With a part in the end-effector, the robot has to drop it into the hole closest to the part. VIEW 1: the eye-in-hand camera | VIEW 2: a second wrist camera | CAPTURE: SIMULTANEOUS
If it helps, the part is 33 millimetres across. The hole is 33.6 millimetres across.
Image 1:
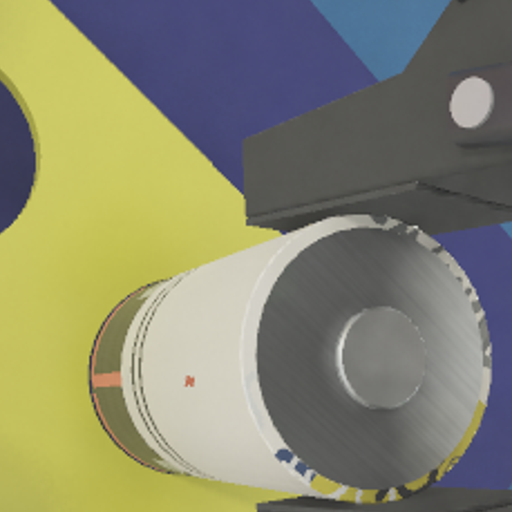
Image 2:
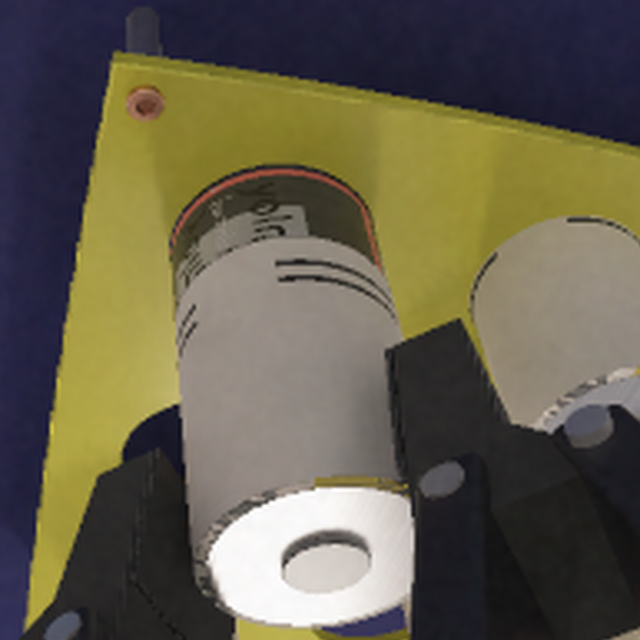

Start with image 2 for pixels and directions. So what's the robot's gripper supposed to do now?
It's lined up and straight, so slide it straight in.
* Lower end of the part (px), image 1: (192, 376)
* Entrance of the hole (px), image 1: (191, 376)
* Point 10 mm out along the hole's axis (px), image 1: (213, 374)
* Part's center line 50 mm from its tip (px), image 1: (332, 362)
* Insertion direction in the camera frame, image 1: [-0.58, 0.02, 0.82]
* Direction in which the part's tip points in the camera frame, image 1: [-0.58, 0.02, 0.82]
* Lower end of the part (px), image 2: (273, 249)
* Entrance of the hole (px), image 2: (273, 248)
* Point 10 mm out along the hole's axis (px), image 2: (279, 289)
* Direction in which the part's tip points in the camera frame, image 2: [-0.14, -0.77, 0.63]
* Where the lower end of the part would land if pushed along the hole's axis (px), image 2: (273, 248)
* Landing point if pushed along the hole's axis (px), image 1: (191, 376)
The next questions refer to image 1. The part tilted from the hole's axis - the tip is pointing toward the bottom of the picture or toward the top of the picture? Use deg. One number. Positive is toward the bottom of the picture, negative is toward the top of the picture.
0
